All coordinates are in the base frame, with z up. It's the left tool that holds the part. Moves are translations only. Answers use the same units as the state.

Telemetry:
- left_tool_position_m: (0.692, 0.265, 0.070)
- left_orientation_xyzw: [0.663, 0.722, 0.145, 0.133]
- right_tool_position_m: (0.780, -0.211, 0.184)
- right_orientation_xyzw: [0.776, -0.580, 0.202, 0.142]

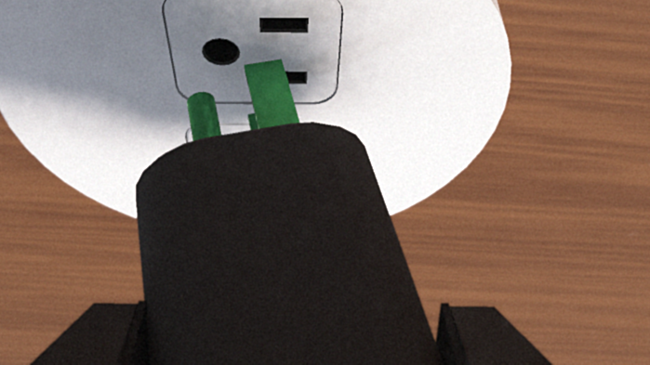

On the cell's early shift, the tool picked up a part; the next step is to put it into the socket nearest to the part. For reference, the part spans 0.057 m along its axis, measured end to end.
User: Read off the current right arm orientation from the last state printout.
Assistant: [0.776, -0.580, 0.202, 0.142]
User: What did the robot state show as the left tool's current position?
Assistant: (0.692, 0.265, 0.070)
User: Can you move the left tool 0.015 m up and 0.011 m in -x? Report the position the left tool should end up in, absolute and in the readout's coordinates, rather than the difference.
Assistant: (0.681, 0.265, 0.085)
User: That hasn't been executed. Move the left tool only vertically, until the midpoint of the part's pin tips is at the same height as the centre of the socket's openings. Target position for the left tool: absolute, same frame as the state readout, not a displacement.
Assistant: (0.692, 0.265, 0.064)
